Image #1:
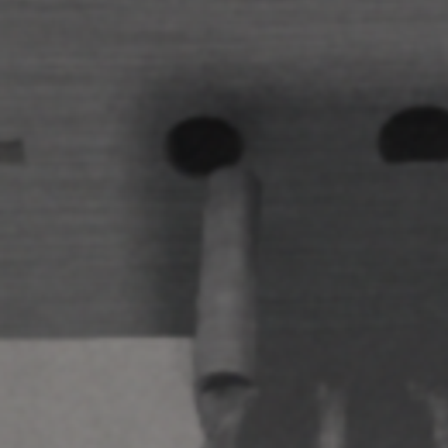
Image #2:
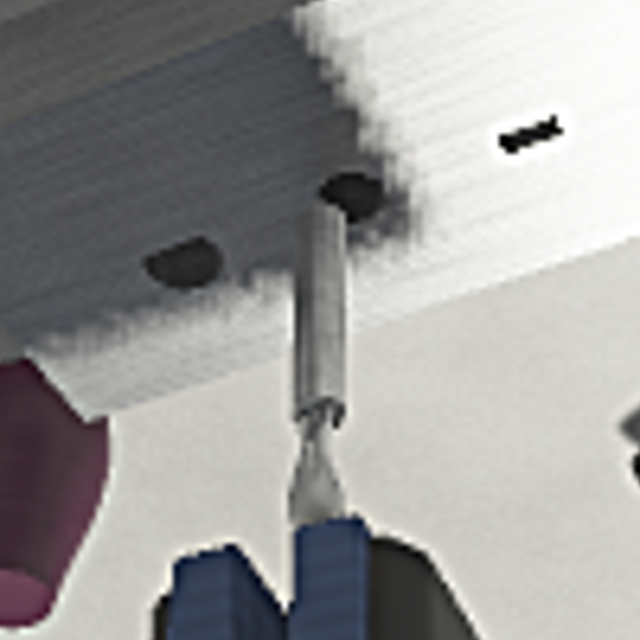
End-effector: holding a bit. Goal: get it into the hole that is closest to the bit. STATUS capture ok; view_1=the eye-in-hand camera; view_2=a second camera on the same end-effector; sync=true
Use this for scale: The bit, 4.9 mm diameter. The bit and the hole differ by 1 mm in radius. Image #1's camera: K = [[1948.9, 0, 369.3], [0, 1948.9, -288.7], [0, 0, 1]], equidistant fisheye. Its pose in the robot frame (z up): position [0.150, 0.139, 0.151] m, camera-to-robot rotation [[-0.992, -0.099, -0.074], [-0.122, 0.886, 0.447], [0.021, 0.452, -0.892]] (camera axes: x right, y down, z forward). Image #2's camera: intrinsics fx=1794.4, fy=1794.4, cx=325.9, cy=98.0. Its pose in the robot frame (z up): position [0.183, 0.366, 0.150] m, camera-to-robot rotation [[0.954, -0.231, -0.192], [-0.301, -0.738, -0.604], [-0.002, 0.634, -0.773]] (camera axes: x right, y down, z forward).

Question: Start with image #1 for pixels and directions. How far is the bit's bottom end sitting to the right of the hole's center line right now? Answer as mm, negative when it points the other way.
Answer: 2.7
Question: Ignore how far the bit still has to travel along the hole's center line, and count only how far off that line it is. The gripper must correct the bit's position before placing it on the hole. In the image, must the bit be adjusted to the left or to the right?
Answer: To the left
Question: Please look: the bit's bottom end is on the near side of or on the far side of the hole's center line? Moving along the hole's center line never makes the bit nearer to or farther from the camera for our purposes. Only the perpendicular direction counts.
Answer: far side
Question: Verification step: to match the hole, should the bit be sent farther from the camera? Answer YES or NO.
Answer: NO
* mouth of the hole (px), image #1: [205, 148]
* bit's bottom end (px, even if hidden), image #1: [233, 184]
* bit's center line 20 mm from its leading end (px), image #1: [226, 346]
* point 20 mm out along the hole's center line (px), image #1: [193, 307]
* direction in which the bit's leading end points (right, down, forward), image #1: [-0.03, -0.45, 0.89]
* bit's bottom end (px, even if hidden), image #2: [321, 217]
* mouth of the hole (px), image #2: [351, 200]
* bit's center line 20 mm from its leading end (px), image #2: [319, 371]
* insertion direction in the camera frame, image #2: [0.00, -0.63, 0.77]
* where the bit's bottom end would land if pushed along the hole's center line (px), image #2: [321, 197]
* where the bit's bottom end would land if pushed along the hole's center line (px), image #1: [235, 162]
